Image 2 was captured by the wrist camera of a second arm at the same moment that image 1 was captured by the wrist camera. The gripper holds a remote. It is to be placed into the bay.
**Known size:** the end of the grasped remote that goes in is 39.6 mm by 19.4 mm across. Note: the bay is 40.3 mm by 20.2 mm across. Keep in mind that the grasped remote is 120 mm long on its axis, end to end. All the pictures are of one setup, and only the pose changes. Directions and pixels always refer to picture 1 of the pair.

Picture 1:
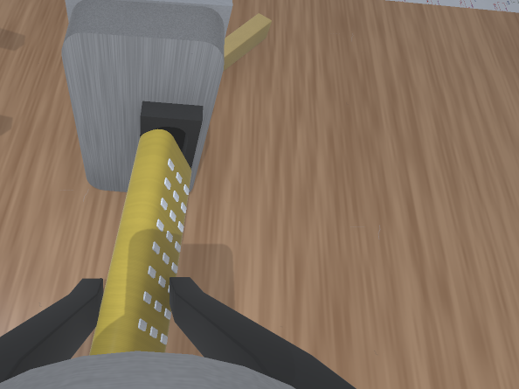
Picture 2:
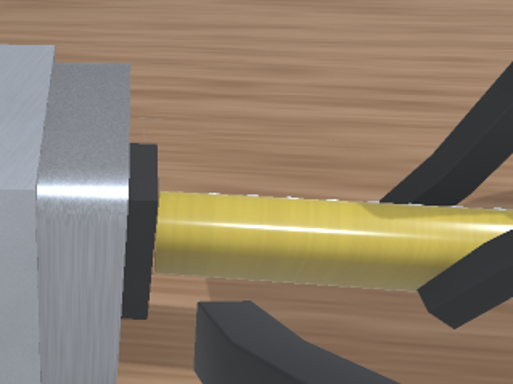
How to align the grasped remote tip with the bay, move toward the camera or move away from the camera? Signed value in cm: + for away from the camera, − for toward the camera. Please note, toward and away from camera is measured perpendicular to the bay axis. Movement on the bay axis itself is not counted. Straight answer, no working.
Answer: +0.01

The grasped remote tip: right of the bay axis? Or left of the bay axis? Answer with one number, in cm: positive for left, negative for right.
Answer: 0.00

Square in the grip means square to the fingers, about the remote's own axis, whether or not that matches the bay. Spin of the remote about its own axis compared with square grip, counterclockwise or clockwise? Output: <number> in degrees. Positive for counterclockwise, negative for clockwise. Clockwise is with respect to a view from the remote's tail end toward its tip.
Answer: +30

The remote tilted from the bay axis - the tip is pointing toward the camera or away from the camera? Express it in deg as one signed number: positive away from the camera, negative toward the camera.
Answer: +1

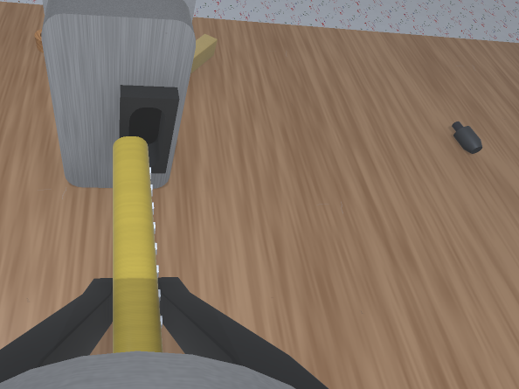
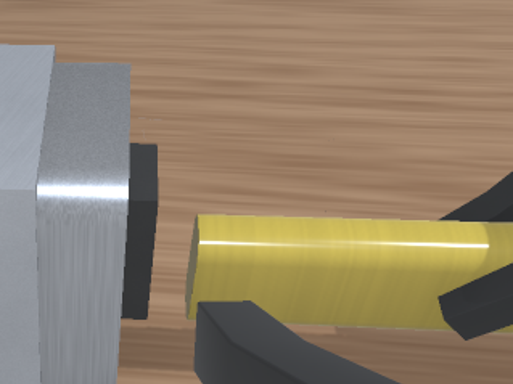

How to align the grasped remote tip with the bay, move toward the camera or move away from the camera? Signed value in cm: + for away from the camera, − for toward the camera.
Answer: -0.61

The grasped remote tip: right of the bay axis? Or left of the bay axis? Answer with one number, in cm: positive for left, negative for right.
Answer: +0.94

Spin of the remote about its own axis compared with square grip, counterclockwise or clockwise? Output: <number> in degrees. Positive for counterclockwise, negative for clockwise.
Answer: 0

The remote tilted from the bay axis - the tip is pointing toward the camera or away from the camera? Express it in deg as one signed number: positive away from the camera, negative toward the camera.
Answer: 0

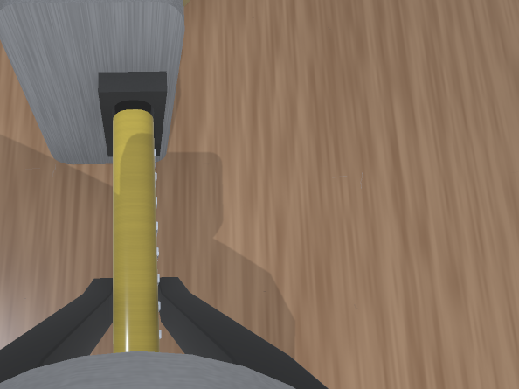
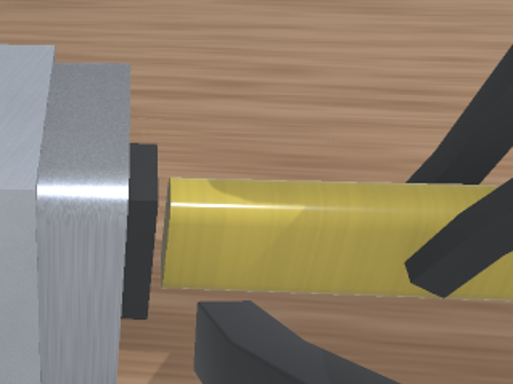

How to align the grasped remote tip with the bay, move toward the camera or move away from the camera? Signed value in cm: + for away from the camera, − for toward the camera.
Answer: 0.00

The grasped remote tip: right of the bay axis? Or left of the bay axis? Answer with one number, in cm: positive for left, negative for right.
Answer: 0.00

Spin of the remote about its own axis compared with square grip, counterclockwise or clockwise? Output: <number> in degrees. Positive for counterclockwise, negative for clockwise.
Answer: 0

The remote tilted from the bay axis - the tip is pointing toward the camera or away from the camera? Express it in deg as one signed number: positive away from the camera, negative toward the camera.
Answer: 0

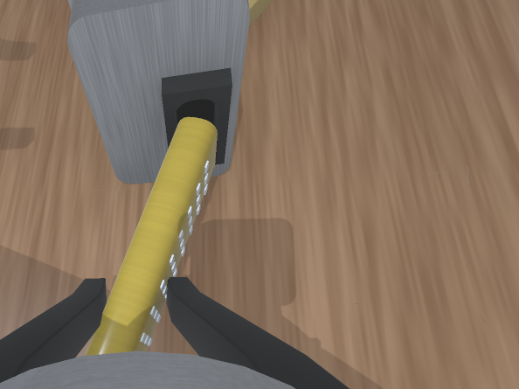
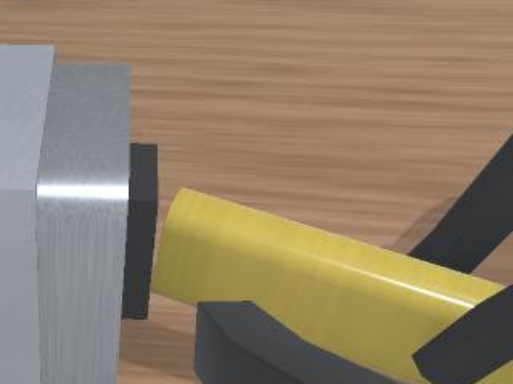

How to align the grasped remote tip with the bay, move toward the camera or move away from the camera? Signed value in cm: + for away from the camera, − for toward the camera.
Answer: -0.32

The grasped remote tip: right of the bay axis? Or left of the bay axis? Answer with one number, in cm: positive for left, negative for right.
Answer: -0.02

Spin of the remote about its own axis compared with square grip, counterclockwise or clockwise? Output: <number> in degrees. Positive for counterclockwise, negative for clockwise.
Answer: +11

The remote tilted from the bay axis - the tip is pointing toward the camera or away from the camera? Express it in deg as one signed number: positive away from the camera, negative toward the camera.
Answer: -4
